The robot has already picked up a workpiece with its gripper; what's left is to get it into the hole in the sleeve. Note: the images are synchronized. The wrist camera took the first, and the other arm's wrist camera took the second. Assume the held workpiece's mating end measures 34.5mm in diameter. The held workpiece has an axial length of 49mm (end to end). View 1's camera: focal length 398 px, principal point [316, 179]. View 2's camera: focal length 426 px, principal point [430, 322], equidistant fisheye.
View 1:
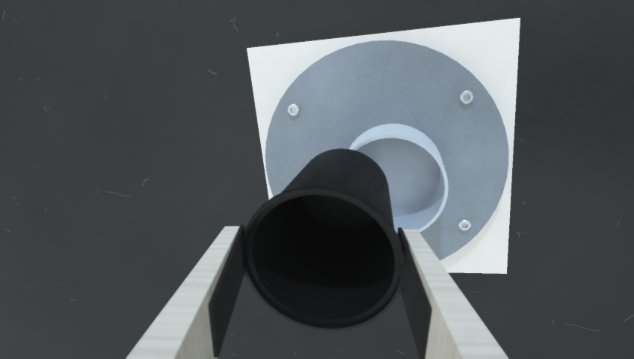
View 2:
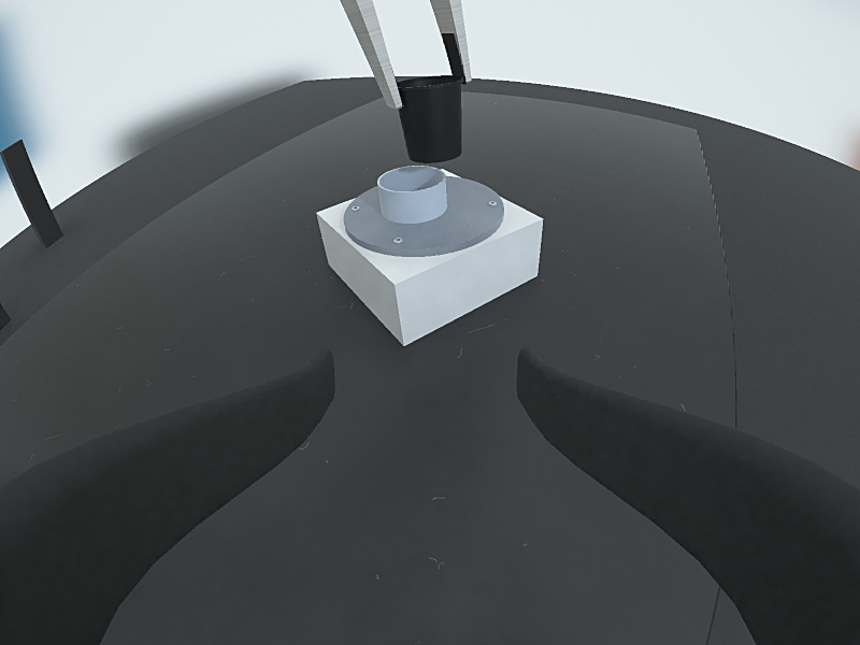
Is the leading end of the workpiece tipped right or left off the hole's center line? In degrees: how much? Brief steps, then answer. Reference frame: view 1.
Leading end at [343, 191]
30 mm back along its center line: [330, 230]
If it were straight, that would be at [329, 225]
The difference has a component of 2.7 px right
At about 3.22 px/mm, that's 2.7 / 3.22 = 0.8 mm
Its rear end leans asin(0.8 / 30) = 2° that way, so its leading end points left
So: Left, 2°

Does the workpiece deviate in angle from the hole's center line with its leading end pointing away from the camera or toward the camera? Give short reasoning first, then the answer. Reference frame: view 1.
If it were straight, the workpiece would be seen about 22° from end-on
It's seen about 25° from end-on
Its rear end leans 25 - 22 = 3° away from the camera, so its leading end points toward the camera
So: Toward

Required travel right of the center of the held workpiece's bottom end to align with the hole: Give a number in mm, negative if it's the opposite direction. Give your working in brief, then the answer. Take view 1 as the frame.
Leading end at [343, 191], hole at [390, 188]
Gap along the axis ≈ 13.3 mm
Pushed straight in, it lands at [347, 180]
Its miss has a component of 43.5 px left
Scale that way ≈ 2.47 px/mm
Offset = 43.5 / 2.47 = 17.6 mm
So: +17.6
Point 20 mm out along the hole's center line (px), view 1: [388, 208]
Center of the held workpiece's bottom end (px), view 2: [435, 154]
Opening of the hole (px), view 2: [411, 178]
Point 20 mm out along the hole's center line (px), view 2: [408, 149]
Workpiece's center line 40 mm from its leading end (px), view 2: [428, 95]
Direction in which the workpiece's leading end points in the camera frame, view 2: [0.11, 0.76, 0.65]
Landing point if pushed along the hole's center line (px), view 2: [436, 172]
